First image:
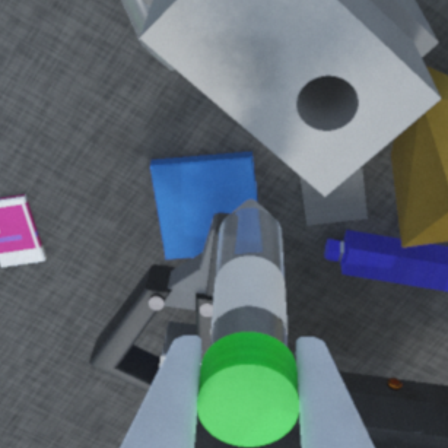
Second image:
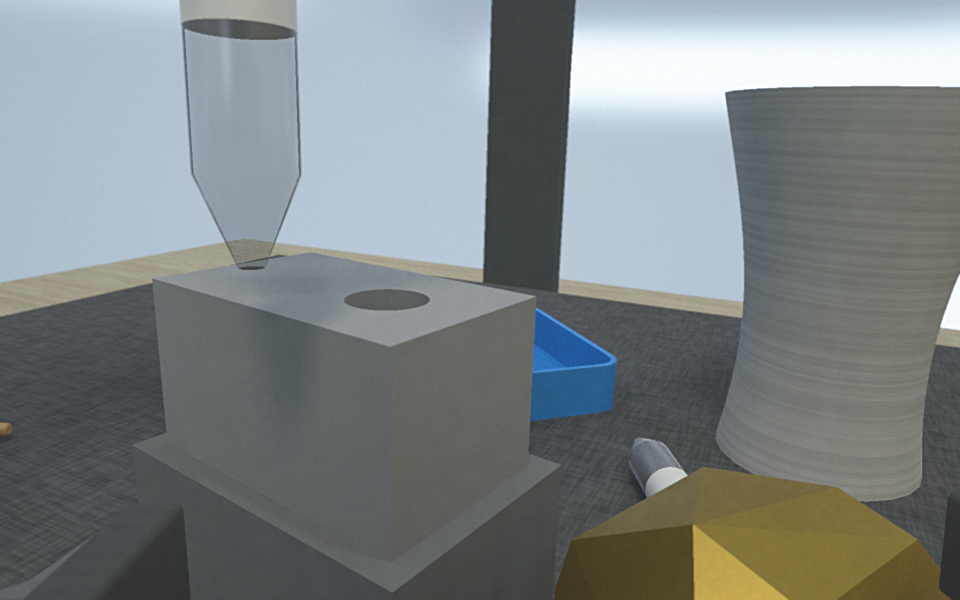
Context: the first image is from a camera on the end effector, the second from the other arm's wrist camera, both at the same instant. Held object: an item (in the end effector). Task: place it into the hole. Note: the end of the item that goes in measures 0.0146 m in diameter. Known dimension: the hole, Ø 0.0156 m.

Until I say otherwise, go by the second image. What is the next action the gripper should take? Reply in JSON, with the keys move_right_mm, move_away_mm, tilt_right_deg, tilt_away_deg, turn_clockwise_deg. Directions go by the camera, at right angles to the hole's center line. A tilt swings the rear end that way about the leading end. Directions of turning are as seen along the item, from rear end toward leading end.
{"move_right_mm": 21.0, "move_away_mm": 21.2, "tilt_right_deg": 0, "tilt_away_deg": -3, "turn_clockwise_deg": 0}

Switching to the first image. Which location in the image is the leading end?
[250, 205]

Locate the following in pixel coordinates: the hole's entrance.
[327, 103]

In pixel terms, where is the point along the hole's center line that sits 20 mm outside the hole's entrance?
[335, 144]

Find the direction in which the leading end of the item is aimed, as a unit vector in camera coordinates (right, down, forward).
[0.01, -0.32, 0.95]

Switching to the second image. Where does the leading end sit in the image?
[251, 268]

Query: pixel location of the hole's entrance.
[387, 299]

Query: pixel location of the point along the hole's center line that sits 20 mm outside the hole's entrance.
[386, 188]

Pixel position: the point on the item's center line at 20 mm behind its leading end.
[245, 123]

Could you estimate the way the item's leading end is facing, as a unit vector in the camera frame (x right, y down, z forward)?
[-0.02, 0.98, 0.19]

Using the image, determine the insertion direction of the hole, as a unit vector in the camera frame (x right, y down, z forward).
[-0.03, 0.97, 0.25]

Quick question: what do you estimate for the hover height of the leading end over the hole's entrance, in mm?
10.6

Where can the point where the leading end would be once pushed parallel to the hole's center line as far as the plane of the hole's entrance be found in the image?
[255, 339]

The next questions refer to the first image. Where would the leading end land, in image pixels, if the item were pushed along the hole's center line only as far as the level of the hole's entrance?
[251, 182]
